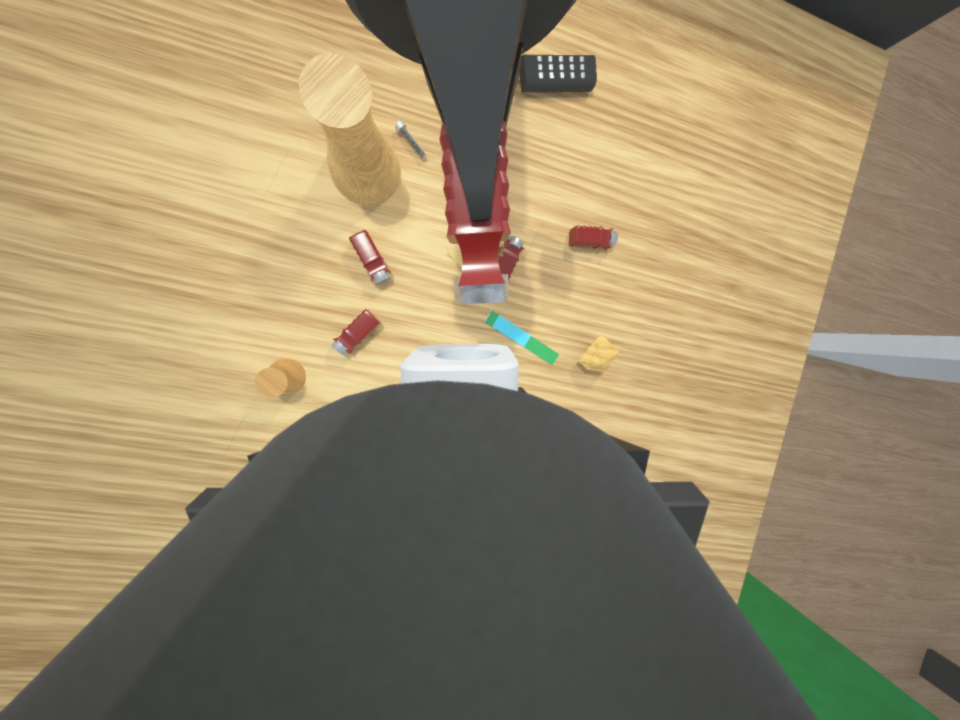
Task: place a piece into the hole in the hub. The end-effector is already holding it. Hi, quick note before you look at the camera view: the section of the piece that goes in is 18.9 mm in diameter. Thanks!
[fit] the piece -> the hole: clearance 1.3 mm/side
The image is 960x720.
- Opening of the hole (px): (466, 352)
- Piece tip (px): (481, 302)
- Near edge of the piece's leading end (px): (482, 303)
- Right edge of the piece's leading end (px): (507, 300)
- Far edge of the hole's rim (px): (466, 347)
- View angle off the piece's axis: 88°
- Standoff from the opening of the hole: 17 mm
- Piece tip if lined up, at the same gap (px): (465, 303)
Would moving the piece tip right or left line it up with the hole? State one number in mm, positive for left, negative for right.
6
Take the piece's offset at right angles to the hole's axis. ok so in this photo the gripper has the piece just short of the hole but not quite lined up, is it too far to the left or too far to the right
too far to the right
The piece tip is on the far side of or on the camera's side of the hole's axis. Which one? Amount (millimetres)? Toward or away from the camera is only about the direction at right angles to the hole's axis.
6 mm to the far side
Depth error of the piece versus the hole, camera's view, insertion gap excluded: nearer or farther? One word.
farther
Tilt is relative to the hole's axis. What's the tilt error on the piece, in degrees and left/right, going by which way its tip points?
3° right
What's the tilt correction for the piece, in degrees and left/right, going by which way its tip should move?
3° left
